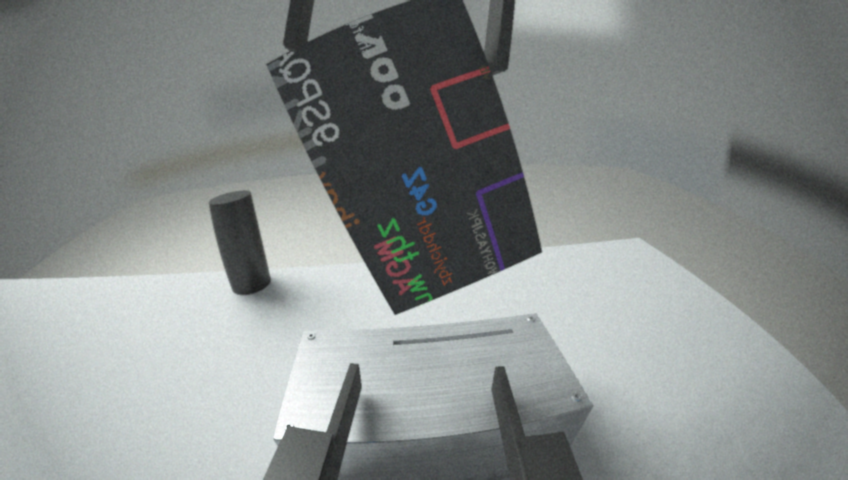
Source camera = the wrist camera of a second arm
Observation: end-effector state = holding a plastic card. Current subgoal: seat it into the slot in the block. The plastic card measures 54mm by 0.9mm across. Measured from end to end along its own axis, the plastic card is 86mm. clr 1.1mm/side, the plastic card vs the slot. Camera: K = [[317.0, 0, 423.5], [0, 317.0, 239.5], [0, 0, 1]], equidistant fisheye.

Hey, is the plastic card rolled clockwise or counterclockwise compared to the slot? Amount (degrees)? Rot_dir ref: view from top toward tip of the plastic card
2.1 deg counterclockwise
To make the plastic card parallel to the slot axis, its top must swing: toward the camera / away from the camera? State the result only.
Away
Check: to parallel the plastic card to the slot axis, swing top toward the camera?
No
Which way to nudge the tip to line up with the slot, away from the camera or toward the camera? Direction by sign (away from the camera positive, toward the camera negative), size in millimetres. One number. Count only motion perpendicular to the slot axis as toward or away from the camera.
20.5
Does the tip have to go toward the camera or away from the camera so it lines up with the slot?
Away
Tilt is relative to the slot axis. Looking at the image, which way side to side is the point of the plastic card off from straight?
Right
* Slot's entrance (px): (454, 337)
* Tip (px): (469, 284)
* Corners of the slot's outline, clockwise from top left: (392, 340), (511, 328), (514, 332), (393, 345)
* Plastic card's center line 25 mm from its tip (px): (444, 219)
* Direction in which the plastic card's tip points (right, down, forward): [0.36, 0.83, 0.43]
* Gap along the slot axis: 42.1 mm
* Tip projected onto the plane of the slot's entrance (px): (463, 371)
